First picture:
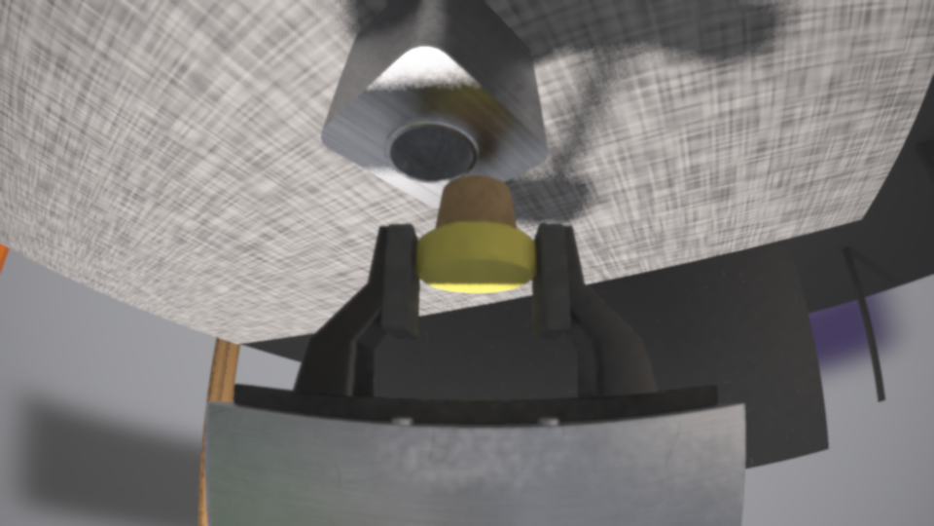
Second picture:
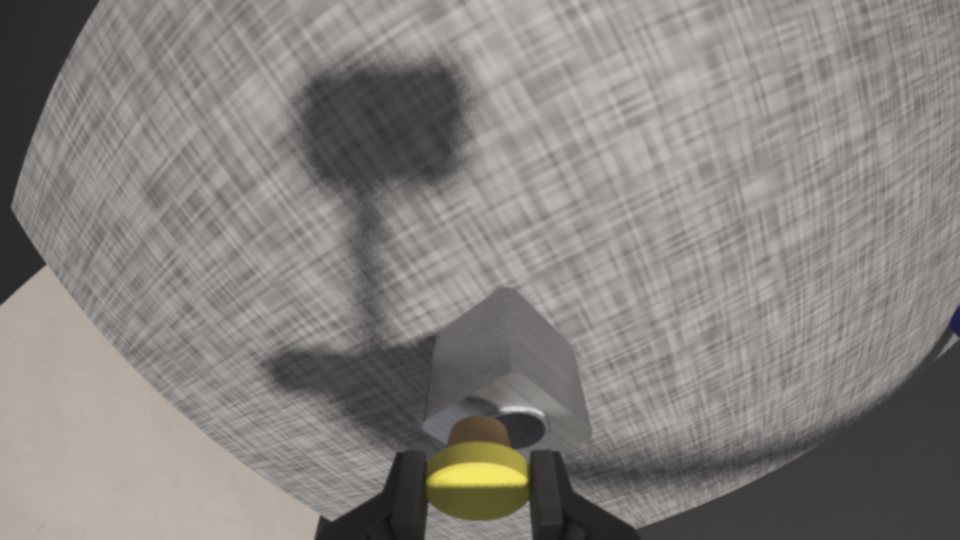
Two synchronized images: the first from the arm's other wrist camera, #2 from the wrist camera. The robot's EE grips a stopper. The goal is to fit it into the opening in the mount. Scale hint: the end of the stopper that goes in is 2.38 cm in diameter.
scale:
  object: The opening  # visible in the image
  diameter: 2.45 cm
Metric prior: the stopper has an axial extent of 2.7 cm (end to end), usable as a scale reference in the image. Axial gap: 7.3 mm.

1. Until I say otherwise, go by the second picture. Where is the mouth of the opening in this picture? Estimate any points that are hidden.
[513, 432]
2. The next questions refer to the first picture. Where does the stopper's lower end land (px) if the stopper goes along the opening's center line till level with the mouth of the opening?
[475, 174]
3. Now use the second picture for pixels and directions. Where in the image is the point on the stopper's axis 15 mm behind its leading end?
[478, 468]
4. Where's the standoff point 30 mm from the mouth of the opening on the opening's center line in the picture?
[518, 501]
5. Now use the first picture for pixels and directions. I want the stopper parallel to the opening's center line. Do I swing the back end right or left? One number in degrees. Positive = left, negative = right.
0
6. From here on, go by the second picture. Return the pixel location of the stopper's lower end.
[478, 435]
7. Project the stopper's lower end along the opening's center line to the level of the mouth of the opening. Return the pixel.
[478, 419]
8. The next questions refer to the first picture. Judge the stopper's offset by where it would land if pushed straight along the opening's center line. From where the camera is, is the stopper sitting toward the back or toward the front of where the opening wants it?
back
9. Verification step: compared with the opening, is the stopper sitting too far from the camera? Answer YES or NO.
YES
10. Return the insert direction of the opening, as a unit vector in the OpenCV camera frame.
[0.01, -0.90, 0.43]
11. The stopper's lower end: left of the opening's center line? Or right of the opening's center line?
right
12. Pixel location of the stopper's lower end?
[476, 193]
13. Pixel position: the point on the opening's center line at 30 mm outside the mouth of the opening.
[424, 246]
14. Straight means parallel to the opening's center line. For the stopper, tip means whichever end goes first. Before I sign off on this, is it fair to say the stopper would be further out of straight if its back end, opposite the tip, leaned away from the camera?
Yes
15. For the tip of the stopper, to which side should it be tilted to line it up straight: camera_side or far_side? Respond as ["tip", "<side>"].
["tip", "far_side"]
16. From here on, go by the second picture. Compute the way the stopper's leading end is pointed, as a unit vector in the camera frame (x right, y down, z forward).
[0.01, -0.42, 0.91]
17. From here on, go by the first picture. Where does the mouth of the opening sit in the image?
[431, 156]
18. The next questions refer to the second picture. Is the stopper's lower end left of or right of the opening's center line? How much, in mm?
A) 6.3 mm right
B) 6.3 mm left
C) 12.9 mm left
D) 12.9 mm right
C
